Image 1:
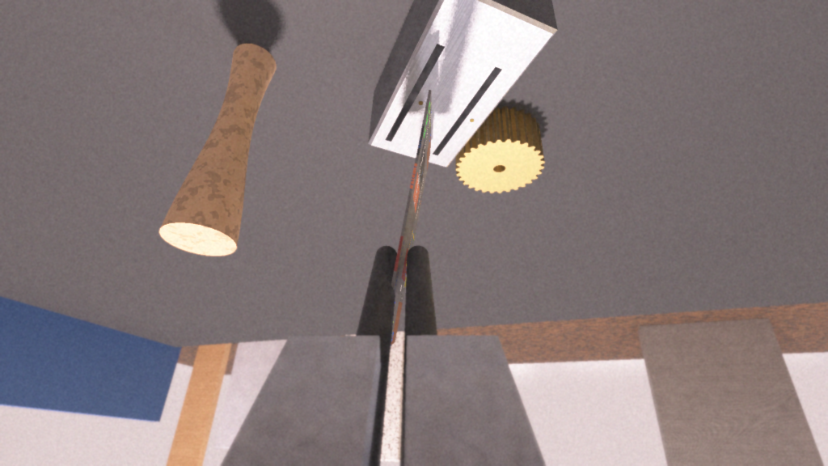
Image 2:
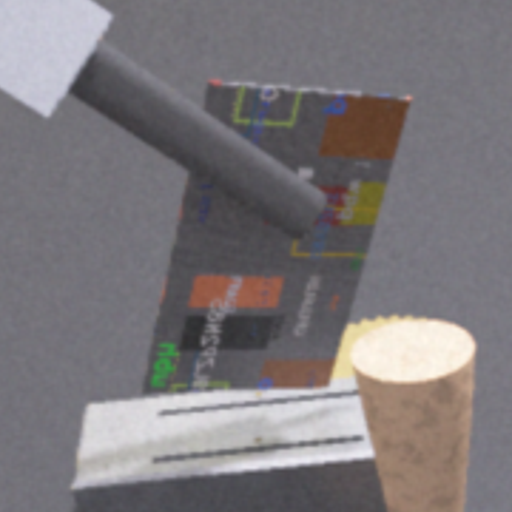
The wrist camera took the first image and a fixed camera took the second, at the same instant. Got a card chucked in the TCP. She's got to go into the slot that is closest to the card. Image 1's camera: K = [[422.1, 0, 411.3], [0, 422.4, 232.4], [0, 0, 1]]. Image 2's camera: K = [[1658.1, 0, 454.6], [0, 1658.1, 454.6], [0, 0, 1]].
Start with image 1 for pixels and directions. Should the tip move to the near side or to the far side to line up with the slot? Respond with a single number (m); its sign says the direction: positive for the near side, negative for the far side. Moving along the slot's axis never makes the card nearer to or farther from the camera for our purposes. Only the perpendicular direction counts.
-0.0007

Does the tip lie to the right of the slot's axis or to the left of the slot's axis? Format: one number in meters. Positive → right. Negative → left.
0.0080

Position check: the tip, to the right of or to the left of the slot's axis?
Right

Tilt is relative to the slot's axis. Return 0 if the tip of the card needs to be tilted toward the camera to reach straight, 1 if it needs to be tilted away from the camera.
1

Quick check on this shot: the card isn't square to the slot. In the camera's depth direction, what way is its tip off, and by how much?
Toward the camera, 18°

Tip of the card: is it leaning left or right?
Right.

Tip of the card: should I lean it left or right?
Left.

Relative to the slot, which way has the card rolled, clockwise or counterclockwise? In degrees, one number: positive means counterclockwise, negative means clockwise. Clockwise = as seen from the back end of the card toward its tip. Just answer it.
23
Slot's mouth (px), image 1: (411, 99)
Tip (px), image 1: (430, 125)
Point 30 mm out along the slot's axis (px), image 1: (408, 157)
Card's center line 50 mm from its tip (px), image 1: (406, 249)
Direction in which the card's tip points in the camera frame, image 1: [0.18, -0.97, 0.18]
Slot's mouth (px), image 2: (258, 449)
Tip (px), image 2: (237, 390)
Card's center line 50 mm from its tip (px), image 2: (279, 223)
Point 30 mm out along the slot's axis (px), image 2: (243, 350)
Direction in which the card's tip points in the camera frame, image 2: [-0.28, 0.81, 0.51]
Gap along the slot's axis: 0.0143 m
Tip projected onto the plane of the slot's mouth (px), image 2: (244, 436)
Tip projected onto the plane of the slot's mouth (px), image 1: (430, 98)

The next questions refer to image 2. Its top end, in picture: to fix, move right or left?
left

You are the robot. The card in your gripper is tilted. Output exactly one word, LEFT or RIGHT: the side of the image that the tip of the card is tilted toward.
LEFT
